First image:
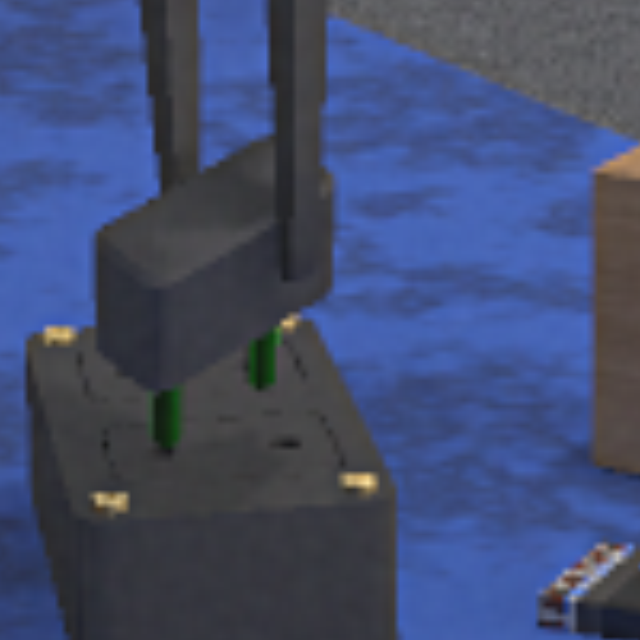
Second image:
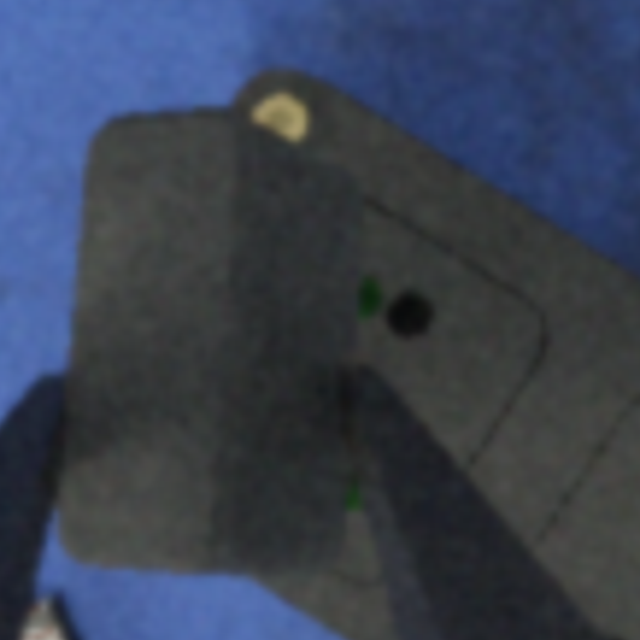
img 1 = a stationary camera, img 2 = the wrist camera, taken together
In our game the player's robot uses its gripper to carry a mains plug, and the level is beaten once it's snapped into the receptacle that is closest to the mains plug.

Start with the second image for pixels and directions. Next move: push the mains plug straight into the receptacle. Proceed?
No. Swing the mains plug's tail end 20° to the right and 14° toward the bottom of the picture, pivoting on its leading end. Turn it 33° clockwise, as seen from its tail end. Shift the mains plug 0.5 mm to the left and 0.9 mm toward the bottom of the picture. Then guide it straight in.
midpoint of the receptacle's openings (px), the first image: [222, 448]
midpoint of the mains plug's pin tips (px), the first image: [214, 410]
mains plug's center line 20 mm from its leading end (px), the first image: [215, 313]
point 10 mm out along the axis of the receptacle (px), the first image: [220, 385]
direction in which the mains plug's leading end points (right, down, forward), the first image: [-0.05, 0.77, 0.64]
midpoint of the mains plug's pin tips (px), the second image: [360, 393]
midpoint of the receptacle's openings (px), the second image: [358, 392]
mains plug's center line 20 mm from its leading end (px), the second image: [271, 368]
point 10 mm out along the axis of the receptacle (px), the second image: [352, 408]
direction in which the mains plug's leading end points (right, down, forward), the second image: [0.54, 0.27, 0.80]
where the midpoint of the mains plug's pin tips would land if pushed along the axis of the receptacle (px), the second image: [364, 384]
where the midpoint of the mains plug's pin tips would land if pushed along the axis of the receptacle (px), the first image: [215, 448]

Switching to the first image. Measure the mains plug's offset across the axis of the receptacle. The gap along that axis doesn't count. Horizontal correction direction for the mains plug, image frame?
right

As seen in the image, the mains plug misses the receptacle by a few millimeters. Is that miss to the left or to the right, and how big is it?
To the left, 1.0 mm
